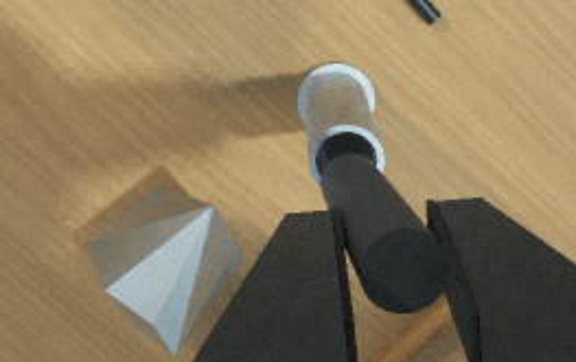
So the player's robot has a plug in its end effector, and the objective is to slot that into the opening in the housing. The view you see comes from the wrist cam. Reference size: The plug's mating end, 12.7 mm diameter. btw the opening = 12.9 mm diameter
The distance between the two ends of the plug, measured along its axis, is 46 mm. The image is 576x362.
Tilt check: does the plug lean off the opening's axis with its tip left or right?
left
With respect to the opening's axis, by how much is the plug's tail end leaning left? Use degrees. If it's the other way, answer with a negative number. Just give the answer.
-7.1
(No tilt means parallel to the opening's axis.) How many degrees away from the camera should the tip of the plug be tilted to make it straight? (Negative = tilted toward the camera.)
-2.5°
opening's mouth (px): (346, 161)
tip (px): (350, 182)
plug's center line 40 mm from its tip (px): (396, 257)
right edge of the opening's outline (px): (377, 155)
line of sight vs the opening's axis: 19.3°
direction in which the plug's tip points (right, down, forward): [-0.06, -0.20, 0.98]
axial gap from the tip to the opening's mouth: 1.29 cm
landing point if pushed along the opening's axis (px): (346, 161)
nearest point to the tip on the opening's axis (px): (350, 182)
